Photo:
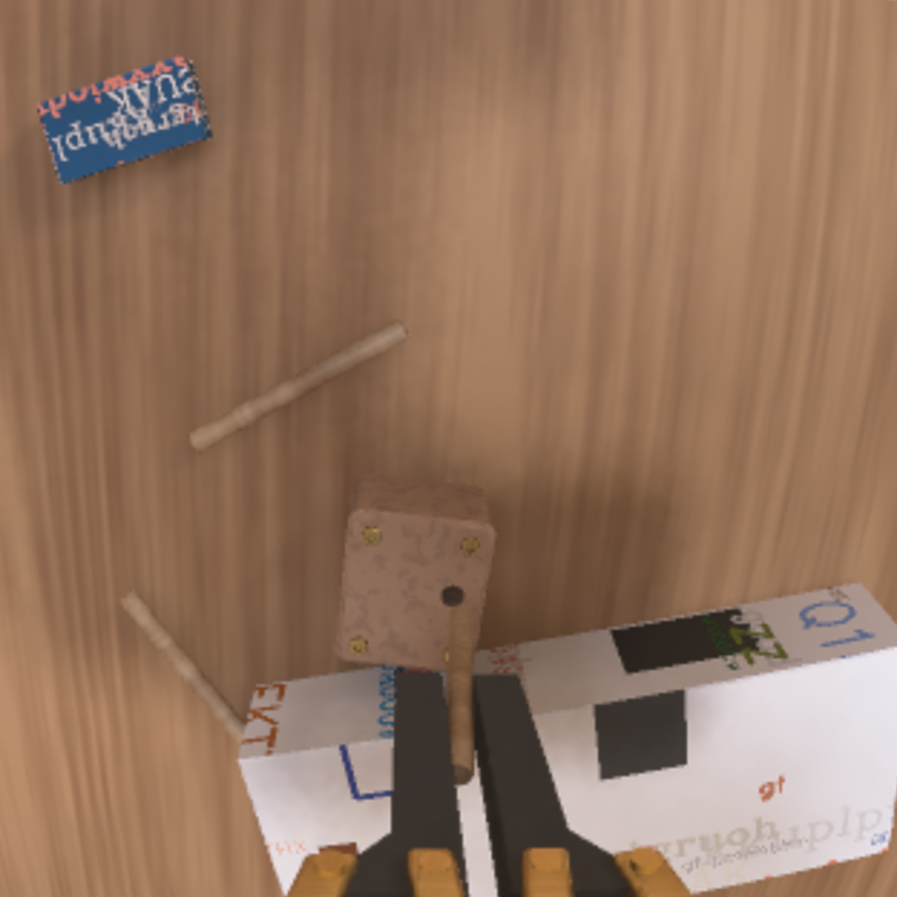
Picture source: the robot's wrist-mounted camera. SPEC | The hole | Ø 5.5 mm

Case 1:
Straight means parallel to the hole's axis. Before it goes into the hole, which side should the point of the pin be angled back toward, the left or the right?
It should be angled back toward the left.

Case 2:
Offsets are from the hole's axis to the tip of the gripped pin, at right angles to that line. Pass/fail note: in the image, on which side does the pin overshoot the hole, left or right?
Right

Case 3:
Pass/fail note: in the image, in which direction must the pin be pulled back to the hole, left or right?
Left

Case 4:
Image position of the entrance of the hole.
(452, 596)

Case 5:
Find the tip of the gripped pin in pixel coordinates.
(461, 613)

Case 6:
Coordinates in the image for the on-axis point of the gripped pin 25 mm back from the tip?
(460, 673)

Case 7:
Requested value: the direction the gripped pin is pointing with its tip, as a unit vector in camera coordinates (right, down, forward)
[0.12, -0.45, 0.88]

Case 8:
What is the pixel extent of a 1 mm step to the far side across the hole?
3.9

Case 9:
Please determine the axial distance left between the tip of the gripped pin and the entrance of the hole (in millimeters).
8.7 mm

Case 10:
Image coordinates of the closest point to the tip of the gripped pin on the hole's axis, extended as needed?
(454, 613)

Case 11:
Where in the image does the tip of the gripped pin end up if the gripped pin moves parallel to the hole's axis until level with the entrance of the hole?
(459, 596)
